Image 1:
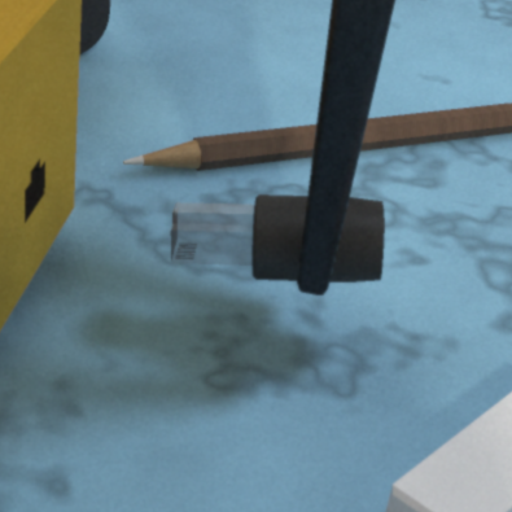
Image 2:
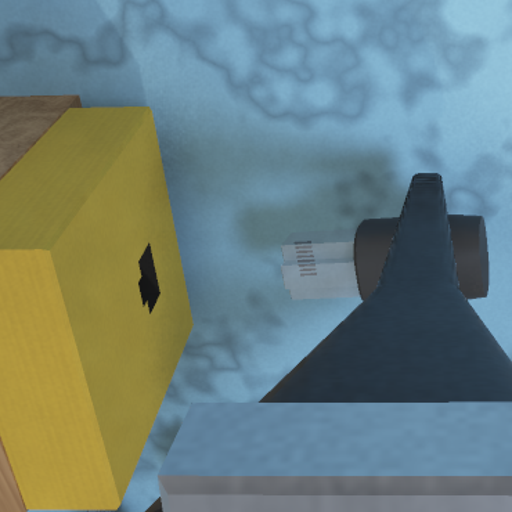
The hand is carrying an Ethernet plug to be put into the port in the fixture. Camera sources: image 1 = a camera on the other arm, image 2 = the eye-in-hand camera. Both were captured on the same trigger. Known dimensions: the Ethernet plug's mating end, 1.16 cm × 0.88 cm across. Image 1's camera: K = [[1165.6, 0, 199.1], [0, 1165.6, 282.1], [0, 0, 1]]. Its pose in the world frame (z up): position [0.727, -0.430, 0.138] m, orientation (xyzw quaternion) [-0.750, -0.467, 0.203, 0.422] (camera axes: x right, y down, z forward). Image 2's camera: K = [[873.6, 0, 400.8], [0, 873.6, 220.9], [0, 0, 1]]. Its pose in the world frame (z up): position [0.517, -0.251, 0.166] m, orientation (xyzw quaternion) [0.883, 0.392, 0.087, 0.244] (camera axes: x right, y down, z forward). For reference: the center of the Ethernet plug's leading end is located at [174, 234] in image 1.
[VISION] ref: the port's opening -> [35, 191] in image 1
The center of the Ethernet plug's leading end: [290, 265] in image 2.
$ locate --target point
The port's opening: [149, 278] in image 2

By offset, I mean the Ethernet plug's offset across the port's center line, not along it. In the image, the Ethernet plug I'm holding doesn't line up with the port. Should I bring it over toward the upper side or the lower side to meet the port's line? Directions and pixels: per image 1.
upper
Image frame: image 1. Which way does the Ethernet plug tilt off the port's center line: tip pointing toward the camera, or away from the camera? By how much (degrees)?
Toward, 2.2°
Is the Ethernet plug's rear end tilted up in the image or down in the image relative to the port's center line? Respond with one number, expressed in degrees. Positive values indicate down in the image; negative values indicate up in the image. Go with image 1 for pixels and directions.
-8.9
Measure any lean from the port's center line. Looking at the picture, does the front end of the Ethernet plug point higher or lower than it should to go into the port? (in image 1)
lower
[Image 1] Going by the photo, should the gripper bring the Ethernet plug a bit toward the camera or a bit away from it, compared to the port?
A bit toward the camera, 2.1 mm.
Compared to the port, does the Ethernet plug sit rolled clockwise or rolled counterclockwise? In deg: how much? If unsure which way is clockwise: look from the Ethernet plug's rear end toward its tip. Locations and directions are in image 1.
Clockwise, 8.6°
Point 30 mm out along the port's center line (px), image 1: [190, 220]
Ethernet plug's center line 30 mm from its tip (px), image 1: [335, 239]
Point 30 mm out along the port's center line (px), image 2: [301, 276]
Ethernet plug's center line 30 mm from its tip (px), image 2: [440, 258]
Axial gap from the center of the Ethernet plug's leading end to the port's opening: 27.2 mm
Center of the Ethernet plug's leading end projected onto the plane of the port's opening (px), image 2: [155, 267]
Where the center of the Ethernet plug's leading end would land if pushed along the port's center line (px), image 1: [35, 208]
